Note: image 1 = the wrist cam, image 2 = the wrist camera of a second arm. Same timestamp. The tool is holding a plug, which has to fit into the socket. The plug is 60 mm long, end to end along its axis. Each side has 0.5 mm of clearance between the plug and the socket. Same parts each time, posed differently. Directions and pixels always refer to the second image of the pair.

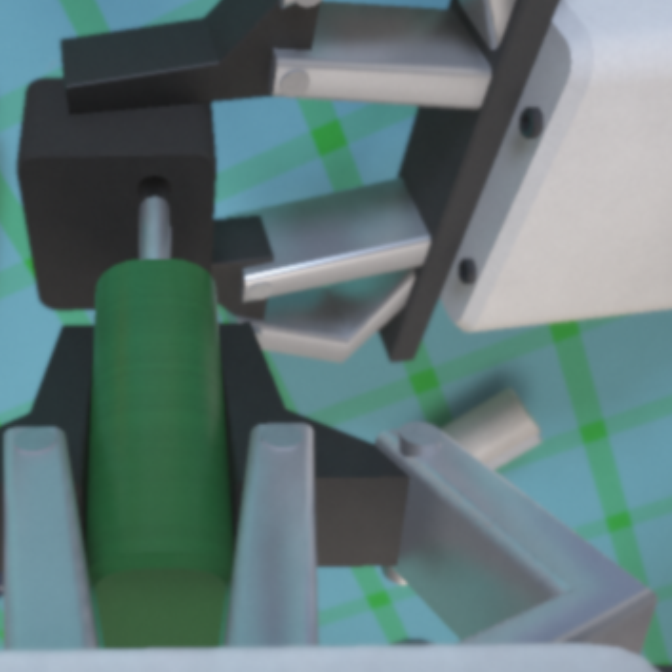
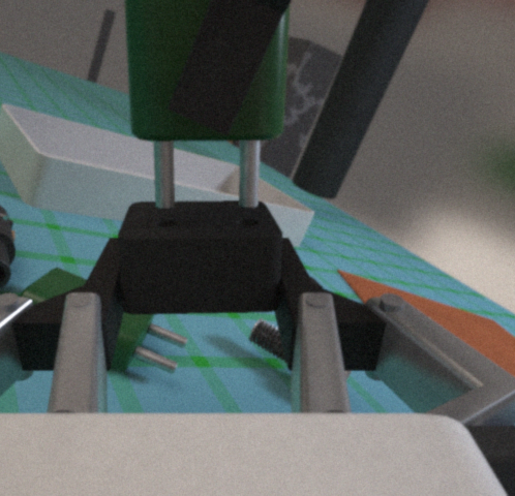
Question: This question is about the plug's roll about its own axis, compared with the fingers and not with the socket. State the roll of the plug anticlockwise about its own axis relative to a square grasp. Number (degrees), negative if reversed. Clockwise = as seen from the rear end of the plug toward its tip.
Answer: 0

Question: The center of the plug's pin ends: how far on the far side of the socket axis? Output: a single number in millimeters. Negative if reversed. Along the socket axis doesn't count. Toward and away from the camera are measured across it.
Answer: 0

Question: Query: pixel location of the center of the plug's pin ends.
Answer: [206, 207]

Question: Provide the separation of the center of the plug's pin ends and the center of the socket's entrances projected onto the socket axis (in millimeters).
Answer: 4

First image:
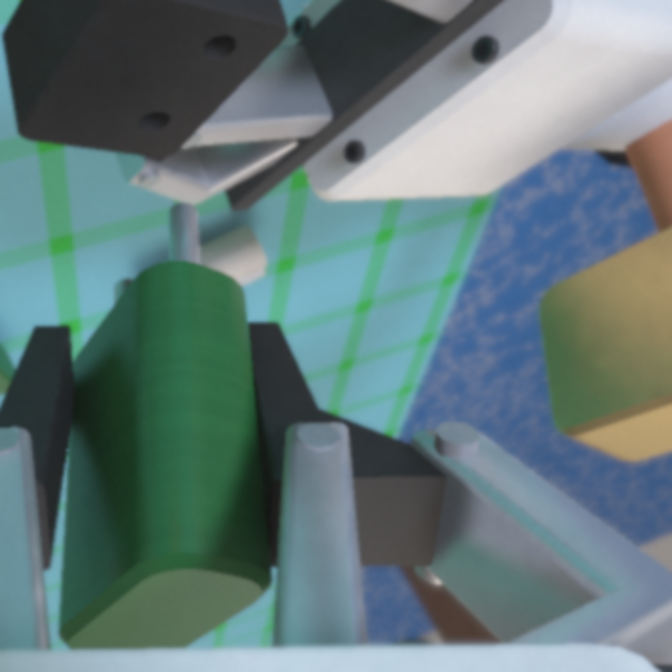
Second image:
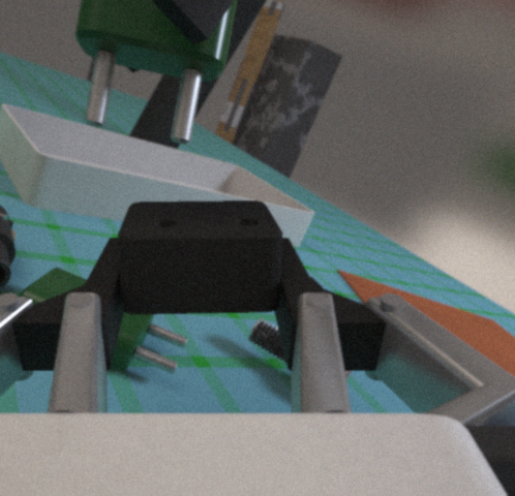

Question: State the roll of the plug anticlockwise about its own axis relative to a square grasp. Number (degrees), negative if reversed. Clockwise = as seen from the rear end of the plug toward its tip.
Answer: -28

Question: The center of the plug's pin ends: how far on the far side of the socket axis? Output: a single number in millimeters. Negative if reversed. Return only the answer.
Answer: 2

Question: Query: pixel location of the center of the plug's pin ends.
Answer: [137, 133]

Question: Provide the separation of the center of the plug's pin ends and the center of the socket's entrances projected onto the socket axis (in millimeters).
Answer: 20

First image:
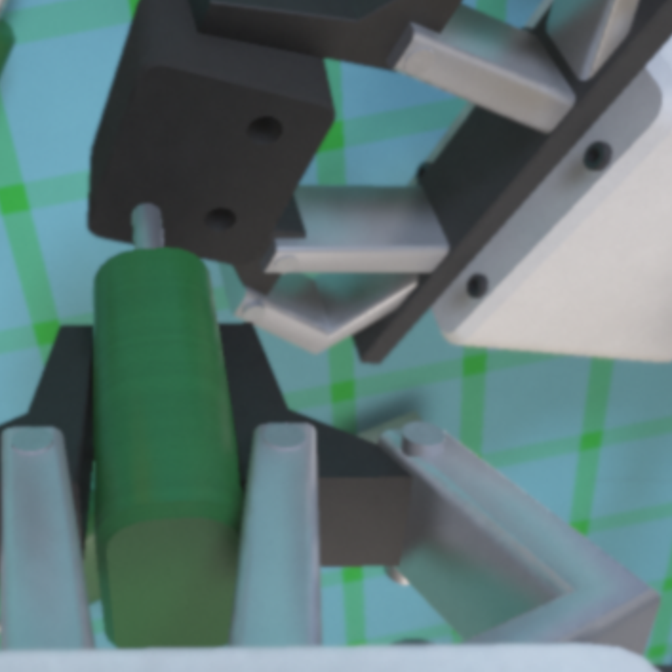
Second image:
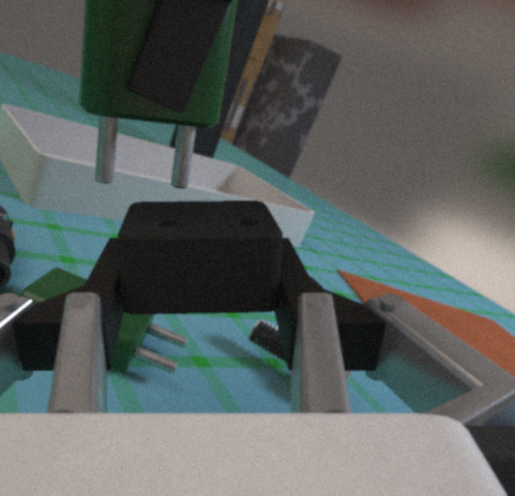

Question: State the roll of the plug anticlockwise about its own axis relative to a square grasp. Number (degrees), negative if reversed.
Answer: 0

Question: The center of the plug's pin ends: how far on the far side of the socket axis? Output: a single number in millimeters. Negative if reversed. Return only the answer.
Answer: 11

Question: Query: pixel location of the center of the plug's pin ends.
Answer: [142, 184]

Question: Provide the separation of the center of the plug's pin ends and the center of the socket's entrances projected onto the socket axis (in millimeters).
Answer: 7
